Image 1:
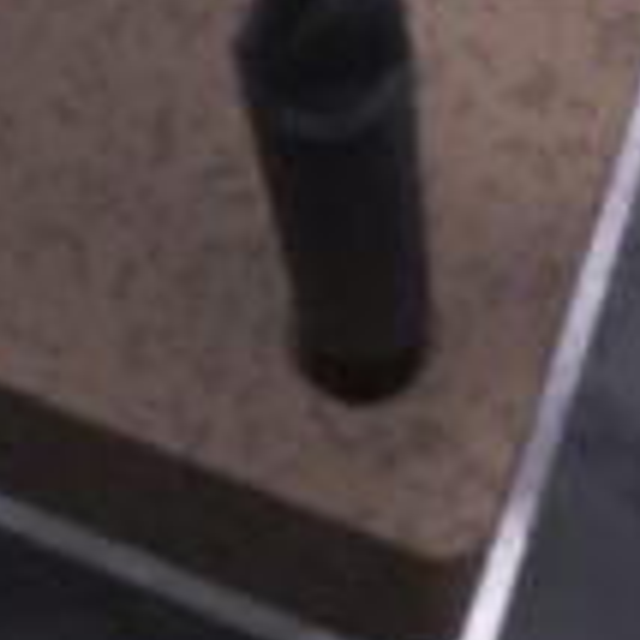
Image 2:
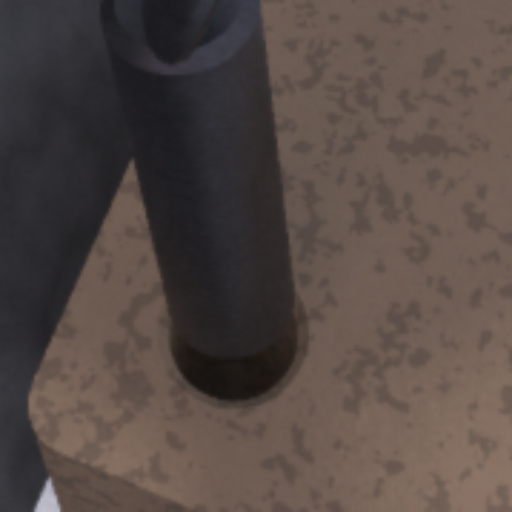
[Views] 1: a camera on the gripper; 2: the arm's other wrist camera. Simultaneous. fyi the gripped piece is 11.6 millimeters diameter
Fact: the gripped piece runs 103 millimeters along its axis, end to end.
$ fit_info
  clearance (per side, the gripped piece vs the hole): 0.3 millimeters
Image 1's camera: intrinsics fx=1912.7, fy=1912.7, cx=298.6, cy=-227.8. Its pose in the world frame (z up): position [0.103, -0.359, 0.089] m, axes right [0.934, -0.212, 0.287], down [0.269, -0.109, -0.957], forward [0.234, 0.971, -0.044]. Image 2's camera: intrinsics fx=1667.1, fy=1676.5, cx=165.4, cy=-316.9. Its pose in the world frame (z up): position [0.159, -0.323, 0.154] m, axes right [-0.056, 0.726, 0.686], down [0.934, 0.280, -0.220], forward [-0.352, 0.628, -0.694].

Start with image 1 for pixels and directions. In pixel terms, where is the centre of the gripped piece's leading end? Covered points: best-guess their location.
[363, 298]
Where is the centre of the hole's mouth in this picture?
[360, 332]
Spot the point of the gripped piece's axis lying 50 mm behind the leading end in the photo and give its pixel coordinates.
[317, 21]
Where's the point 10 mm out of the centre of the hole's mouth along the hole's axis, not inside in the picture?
[363, 285]
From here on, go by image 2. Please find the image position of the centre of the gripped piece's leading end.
[231, 301]
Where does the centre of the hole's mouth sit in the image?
[232, 330]
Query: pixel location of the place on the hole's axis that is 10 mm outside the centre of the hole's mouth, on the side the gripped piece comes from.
[230, 288]
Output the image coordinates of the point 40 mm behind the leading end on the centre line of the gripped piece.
[187, 47]
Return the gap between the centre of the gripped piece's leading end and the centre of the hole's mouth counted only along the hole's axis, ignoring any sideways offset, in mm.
7 mm
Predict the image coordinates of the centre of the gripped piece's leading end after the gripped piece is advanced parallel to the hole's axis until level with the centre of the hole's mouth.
[233, 331]
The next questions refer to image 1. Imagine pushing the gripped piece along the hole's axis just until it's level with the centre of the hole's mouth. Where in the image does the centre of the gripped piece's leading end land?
[361, 332]
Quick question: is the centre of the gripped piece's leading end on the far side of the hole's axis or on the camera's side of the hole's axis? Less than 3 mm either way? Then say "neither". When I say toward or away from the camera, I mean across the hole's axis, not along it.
neither
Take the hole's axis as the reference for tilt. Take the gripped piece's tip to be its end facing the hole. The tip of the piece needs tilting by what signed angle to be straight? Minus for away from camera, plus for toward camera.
+3.9°
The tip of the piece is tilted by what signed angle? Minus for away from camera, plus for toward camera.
-3.9°
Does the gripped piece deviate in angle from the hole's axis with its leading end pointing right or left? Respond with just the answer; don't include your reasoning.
right
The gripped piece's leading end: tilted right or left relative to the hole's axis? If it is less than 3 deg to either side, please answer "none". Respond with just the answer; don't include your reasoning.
right
